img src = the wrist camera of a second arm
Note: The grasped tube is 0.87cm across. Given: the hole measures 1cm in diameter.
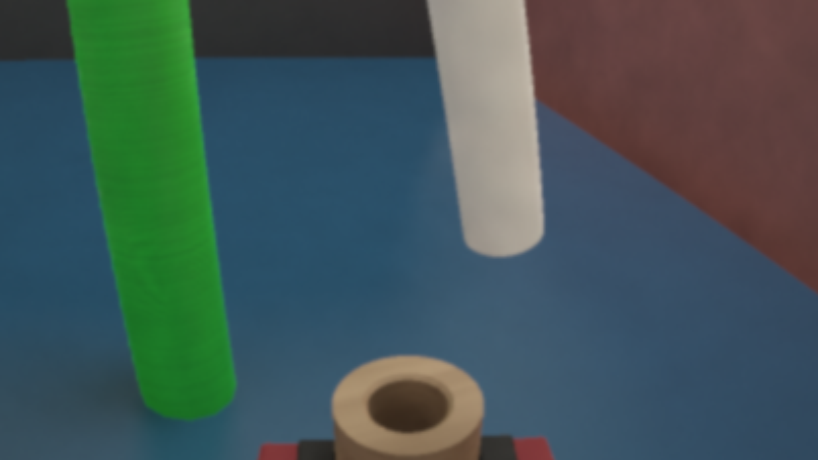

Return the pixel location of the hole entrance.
(408, 401)
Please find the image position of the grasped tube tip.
(503, 230)
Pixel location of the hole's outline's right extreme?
(449, 403)
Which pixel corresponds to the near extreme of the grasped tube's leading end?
(505, 255)
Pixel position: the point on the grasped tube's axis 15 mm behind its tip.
(489, 107)
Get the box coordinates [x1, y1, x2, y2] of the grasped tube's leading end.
[464, 207, 543, 256]
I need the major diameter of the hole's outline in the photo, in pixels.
82
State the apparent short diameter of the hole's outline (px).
53
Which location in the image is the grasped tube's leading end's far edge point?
(501, 207)
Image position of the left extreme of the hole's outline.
(367, 399)
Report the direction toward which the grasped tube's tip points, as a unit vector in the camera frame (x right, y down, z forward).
[0.20, 0.88, 0.43]
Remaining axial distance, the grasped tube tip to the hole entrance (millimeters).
23.1 mm
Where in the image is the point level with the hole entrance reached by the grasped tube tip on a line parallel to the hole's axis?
(489, 392)
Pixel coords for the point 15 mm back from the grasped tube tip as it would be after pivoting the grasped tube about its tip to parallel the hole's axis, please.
(510, 98)
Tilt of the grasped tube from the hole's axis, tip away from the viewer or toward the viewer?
Away
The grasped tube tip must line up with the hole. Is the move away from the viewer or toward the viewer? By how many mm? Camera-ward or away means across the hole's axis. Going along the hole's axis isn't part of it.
2.4 mm toward
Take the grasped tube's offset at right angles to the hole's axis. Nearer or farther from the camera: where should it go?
nearer
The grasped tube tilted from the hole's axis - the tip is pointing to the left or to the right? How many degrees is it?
8.3 deg right
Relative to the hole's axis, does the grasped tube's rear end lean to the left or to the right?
Left
